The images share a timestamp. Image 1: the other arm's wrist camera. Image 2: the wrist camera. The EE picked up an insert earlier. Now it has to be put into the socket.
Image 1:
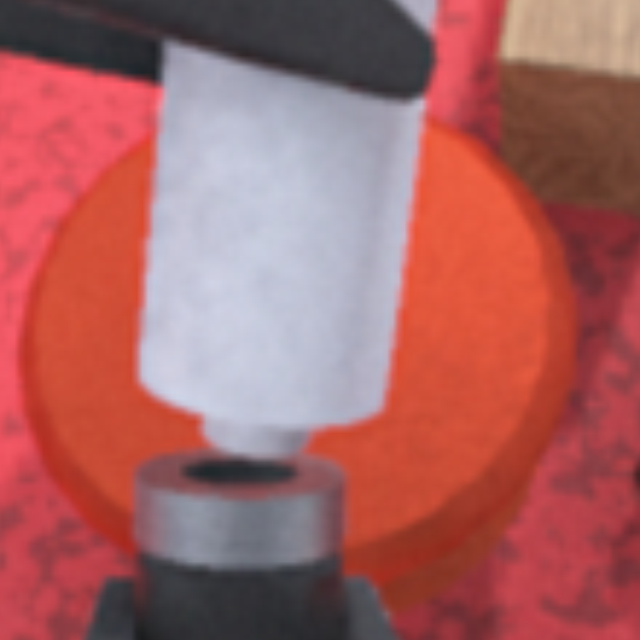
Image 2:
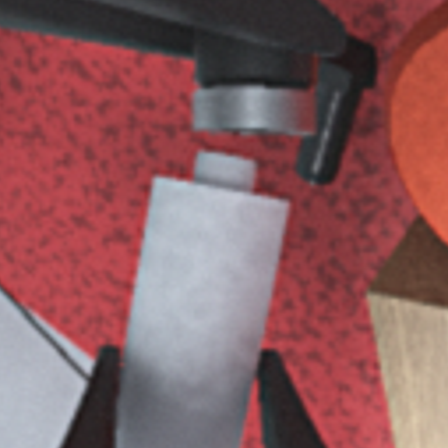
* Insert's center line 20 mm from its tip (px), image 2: (205, 279)
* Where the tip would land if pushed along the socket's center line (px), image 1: (254, 483)
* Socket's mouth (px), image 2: (254, 131)
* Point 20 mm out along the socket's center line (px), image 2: (251, 255)
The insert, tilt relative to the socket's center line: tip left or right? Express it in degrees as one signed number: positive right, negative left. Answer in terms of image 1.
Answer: -6
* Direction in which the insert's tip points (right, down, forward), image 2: [0.17, -0.96, -0.22]
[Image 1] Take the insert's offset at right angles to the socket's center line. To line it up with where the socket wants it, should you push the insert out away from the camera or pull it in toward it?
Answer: Push out
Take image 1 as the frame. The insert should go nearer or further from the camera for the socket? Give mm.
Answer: Further, 4.3 mm.
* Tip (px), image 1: (255, 438)
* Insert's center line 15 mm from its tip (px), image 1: (273, 278)
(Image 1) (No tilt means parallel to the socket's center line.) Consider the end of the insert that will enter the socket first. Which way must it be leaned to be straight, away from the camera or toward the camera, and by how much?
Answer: Toward the camera, 7°
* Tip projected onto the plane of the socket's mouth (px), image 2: (228, 130)
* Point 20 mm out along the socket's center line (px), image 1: (241, 258)
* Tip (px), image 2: (227, 156)
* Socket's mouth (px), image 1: (239, 471)
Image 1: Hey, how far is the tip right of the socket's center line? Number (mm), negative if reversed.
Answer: 1.4
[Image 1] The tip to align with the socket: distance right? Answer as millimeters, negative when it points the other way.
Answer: -1.4
